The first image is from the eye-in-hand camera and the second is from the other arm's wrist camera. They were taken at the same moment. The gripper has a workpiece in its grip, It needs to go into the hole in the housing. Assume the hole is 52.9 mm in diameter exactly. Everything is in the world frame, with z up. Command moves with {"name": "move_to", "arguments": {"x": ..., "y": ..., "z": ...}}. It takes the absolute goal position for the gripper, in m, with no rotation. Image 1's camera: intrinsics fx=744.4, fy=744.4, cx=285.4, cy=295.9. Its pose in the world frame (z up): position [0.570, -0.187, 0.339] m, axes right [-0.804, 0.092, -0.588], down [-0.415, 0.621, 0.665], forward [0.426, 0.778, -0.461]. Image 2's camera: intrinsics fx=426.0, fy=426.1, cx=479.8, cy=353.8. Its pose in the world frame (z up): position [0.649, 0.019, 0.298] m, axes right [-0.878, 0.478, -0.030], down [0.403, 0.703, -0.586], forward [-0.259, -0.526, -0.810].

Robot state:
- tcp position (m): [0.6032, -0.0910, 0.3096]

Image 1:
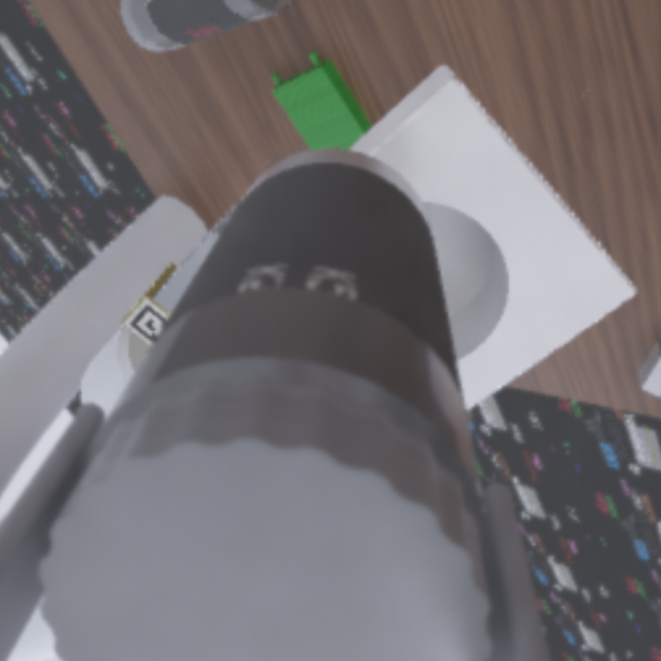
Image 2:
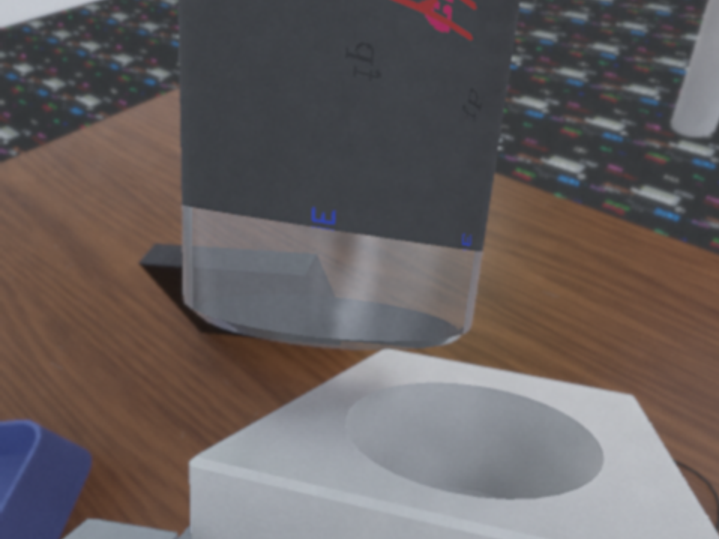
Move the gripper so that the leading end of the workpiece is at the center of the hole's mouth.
{"name": "move_to", "arguments": {"x": 0.5874, "y": -0.0647, "z": 0.2921}}
